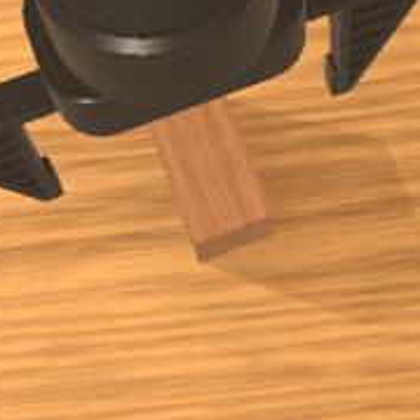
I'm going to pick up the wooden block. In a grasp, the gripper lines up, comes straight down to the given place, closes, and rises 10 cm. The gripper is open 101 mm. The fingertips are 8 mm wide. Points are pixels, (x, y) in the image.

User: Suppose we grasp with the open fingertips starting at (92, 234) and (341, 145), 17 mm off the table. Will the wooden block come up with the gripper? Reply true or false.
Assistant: true
